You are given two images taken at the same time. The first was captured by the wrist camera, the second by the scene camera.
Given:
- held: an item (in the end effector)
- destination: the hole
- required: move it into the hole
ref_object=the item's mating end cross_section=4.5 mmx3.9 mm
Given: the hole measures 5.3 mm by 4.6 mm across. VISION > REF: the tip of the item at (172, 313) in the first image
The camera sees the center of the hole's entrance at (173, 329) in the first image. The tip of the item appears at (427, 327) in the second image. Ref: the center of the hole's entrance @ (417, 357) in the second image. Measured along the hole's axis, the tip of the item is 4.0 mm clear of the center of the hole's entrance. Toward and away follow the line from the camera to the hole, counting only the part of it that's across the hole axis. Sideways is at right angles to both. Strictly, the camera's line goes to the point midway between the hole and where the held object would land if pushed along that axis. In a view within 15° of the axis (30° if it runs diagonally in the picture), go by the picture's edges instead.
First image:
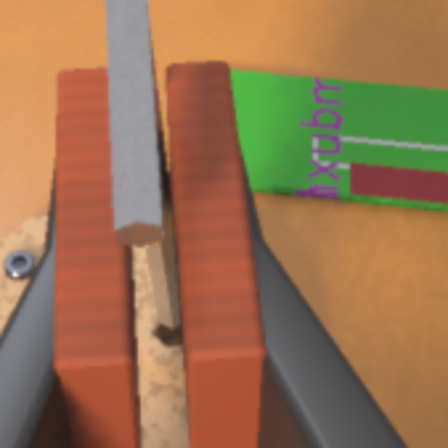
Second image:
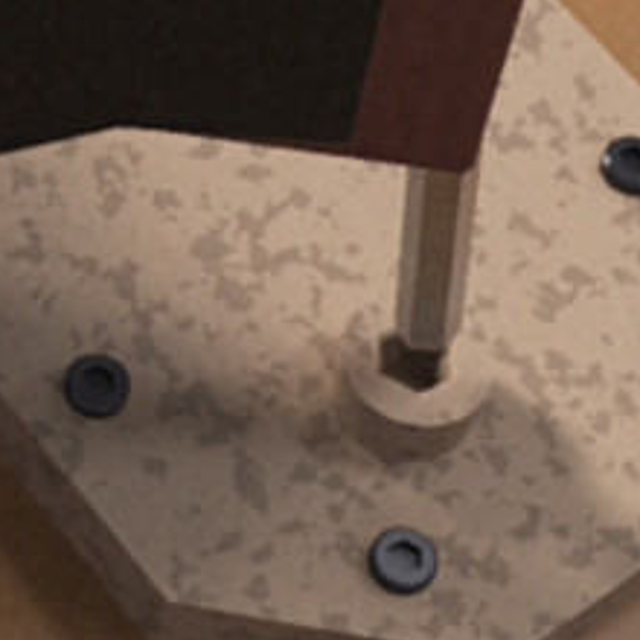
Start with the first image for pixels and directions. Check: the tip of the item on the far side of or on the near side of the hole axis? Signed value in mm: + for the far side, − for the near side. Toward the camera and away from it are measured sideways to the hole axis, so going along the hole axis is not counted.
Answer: 0

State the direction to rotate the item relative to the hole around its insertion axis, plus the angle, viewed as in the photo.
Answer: clockwise, 22°

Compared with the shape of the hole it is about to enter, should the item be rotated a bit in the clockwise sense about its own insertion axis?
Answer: Yes

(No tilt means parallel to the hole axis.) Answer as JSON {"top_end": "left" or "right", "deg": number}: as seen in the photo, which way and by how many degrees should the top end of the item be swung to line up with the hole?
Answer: {"top_end": "right", "deg": 3}

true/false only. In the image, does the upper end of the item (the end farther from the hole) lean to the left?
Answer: true

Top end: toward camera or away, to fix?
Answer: away

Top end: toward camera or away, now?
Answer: toward
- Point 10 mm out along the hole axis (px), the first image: (172, 285)
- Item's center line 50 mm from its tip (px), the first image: (140, 105)
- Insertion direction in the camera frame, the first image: [0.02, 0.78, 0.63]
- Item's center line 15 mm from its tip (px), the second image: (440, 196)
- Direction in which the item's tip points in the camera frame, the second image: [0.09, 0.60, 0.80]
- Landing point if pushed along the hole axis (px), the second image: (414, 355)
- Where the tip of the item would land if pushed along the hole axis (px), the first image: (172, 330)

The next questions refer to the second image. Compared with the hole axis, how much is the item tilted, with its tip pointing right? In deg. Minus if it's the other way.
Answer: 10

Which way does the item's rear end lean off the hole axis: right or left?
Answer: Left
